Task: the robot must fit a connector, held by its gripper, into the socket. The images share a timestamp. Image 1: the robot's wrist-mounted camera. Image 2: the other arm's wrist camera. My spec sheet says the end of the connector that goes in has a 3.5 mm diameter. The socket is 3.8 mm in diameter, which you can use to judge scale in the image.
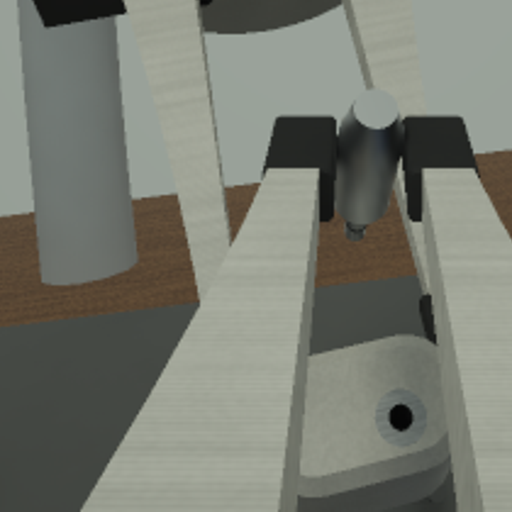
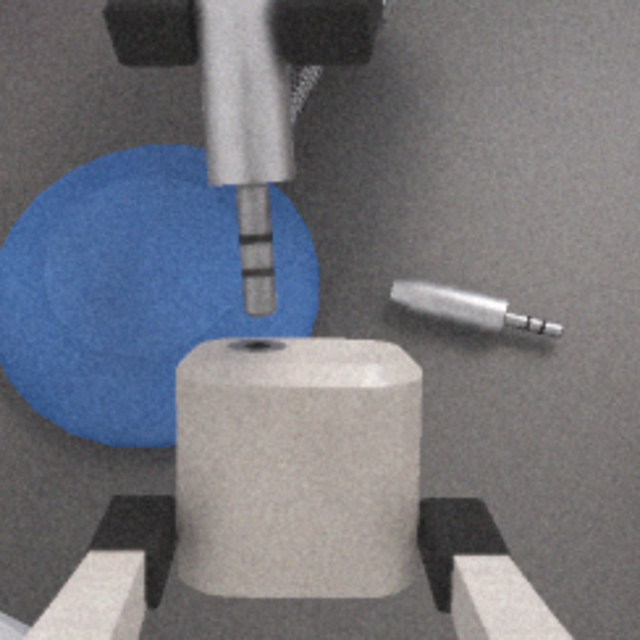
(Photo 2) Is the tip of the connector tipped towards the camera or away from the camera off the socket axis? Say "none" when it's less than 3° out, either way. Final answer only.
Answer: none

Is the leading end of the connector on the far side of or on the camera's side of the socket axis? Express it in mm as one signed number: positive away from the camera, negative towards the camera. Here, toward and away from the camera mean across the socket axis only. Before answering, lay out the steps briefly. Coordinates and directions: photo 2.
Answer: Photo 2: tip at (261, 315), socket at (257, 345)
Photo 1: tip at (354, 232), socket at (400, 417)
Let g be the gap along the axis, d the offset away from photo 2's camera, and s the offset to the right in photo 2
s ≈ 0.4 mm
In photo 2 it looks 3.3 mm out along the axis: 0.98 g + 0.21 d = 3.3
In photo 1 it looks 25.2 mm out along the axis: 0.21 g - 0.89 d - 0.41 s = 25.2
Solving: g = 9.0 mm, d = -26.4 mm
So: -26.4

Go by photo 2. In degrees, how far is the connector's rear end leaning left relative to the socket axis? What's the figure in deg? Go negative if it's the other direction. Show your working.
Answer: Tip at (261, 315)
30 mm back along its center line: (240, 22)
If it were straight, that would be at (262, 21)
The difference has a component of 21.6 px left
At about 9.9 px/mm, that's 21.6 / 9.9 = 2.2 mm
Its rear end leans asin(2.2 / 30) = 4° that way, so its tip points right
So: 4

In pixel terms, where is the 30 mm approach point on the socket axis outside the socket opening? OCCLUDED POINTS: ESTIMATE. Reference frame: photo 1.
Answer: (408, 361)

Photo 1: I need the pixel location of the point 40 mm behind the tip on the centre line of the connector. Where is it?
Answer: (375, 111)

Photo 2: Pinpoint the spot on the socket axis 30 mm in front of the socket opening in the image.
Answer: (258, 118)

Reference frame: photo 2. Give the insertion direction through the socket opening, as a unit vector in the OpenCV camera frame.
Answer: [-0.01, 0.99, 0.17]

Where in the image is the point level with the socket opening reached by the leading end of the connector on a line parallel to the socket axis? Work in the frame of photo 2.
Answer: (260, 398)

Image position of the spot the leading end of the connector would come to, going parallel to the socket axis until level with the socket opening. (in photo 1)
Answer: (355, 253)
